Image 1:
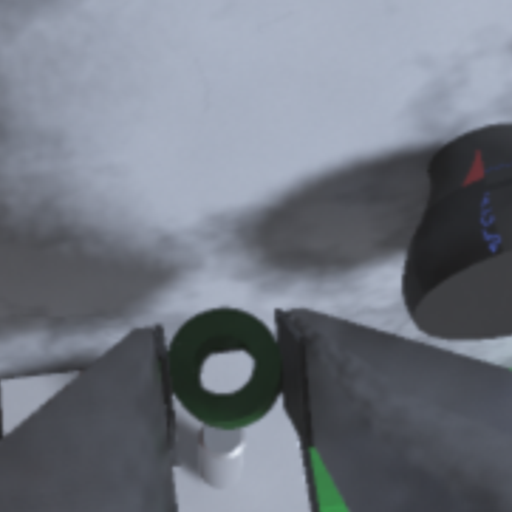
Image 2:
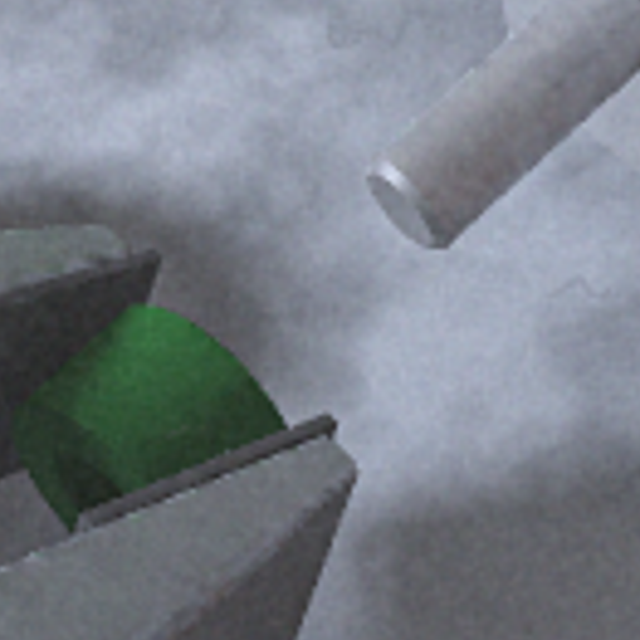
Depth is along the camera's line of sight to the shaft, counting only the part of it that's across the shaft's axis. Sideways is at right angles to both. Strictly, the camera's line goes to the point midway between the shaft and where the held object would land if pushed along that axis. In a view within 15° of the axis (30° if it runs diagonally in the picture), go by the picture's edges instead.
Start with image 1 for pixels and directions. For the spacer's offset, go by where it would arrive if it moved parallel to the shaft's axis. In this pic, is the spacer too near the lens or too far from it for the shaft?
Too far
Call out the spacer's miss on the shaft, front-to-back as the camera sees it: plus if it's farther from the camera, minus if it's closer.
+4.8 mm
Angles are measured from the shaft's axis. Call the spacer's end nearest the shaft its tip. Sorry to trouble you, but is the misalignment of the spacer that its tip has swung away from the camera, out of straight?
Yes
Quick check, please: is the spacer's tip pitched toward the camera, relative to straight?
No
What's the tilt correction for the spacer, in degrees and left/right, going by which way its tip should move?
6° left
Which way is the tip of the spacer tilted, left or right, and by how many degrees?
Right, 6 degrees
